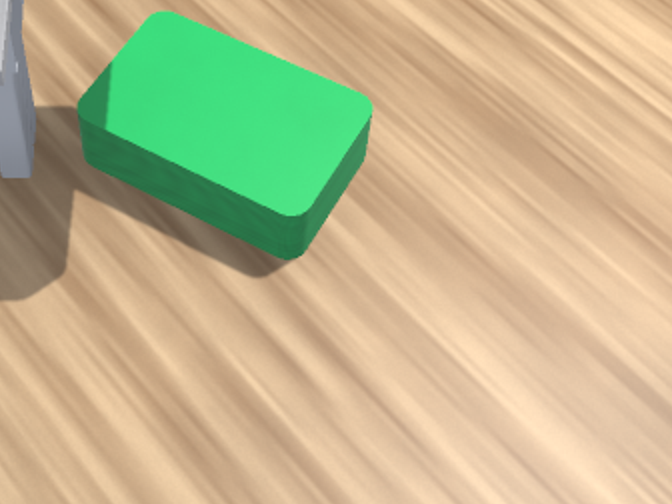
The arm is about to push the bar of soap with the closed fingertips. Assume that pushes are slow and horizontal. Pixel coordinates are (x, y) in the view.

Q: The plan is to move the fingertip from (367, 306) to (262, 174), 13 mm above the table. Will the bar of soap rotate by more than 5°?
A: No.
